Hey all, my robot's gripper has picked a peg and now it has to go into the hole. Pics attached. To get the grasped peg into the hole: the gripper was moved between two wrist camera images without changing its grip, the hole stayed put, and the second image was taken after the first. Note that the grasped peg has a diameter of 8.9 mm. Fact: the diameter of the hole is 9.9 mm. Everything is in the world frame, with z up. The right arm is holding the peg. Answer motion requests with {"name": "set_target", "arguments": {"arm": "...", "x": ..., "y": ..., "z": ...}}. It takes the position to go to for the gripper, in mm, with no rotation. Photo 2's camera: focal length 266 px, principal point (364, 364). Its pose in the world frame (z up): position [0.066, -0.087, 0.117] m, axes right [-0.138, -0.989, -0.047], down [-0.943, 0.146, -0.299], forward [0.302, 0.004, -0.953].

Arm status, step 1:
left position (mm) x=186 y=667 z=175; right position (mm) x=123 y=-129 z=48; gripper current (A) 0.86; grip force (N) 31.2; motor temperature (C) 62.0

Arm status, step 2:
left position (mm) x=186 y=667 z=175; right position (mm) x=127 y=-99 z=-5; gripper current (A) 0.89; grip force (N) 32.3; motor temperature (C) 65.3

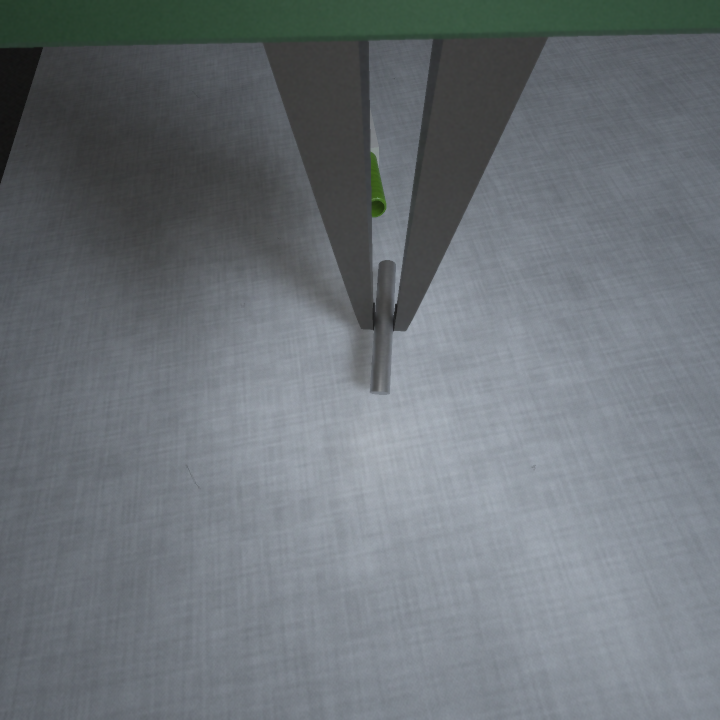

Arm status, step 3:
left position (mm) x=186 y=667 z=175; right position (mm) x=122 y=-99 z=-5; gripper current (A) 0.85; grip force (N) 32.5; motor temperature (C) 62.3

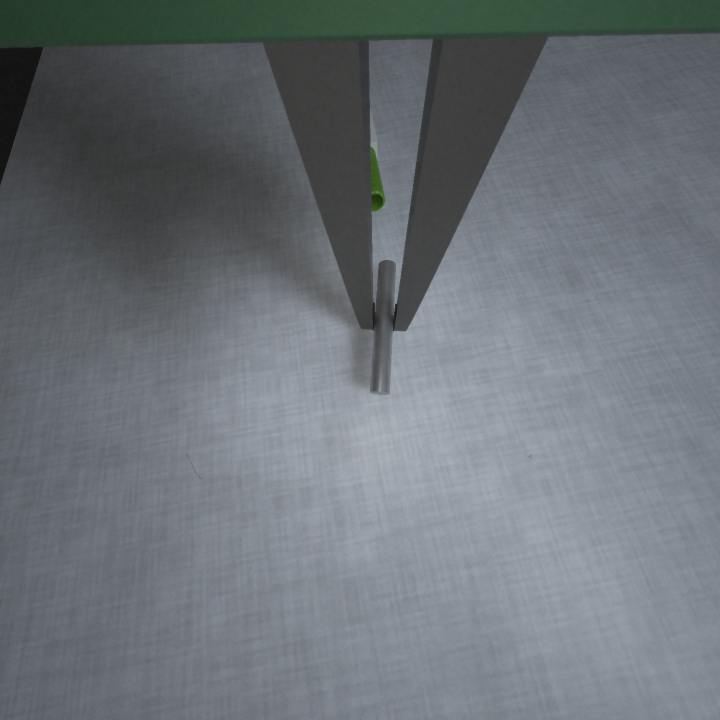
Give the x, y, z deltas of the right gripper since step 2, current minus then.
x=-5 y=0 z=0

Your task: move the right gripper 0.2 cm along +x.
{"name": "set_target", "arguments": {"arm": "right", "x": 124, "y": -99, "z": -5}}
